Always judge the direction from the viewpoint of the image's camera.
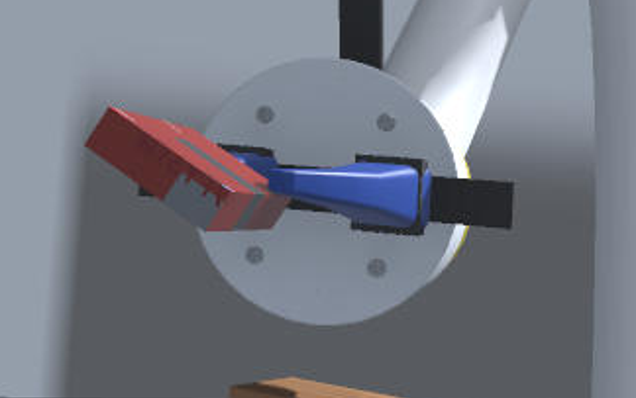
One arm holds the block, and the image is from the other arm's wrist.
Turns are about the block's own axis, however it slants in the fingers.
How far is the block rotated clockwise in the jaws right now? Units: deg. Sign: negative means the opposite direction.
29
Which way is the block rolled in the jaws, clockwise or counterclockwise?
clockwise
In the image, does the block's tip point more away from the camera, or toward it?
toward
